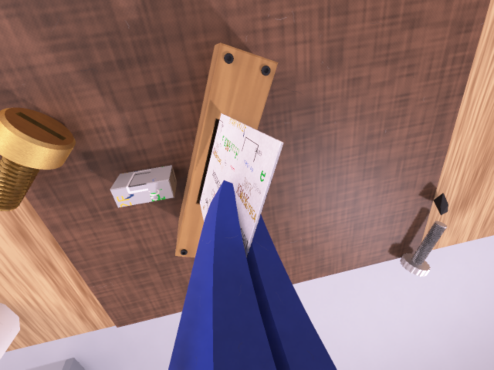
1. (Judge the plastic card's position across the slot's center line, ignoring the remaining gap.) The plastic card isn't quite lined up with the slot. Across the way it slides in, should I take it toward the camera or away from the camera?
away

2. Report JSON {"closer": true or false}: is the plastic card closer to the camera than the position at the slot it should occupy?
{"closer": true}

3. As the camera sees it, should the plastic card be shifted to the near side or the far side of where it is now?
the far side

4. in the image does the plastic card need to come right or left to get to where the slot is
left

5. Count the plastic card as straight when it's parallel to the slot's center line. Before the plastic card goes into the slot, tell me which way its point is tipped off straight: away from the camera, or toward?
Away

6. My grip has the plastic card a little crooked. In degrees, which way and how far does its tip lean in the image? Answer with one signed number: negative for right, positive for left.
5°

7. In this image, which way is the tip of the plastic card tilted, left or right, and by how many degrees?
Left, 5 degrees

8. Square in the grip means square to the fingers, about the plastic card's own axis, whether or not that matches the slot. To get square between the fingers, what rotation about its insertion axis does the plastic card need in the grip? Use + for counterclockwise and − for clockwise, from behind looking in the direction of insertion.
-10°
